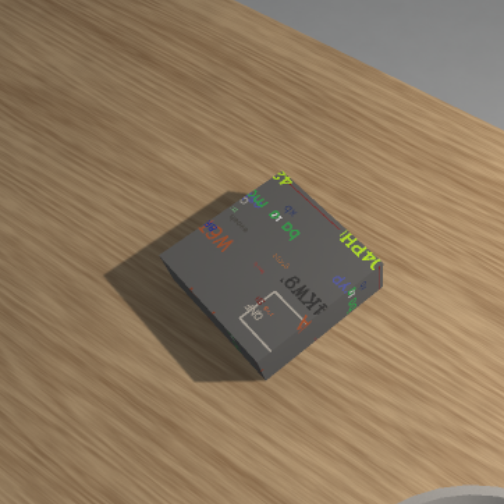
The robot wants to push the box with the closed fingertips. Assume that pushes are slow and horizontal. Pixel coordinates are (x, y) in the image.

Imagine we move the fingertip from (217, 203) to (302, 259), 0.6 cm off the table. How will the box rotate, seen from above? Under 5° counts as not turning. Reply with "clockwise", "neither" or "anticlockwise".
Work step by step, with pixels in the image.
In the image, it goes mostly right.
The center of mass is at (274, 271). Projected to the push's height, it's at (275, 277).
The push's line passes above the center of mass.
Pushing right, above the center of mass, turns it clockwise.
Answer: clockwise
